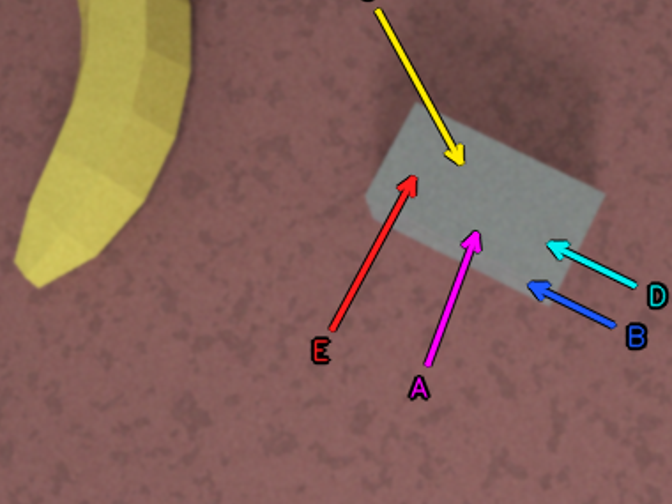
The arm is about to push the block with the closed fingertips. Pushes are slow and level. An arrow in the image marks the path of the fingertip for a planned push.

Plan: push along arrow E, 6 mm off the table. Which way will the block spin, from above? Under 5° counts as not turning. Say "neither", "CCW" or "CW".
CW
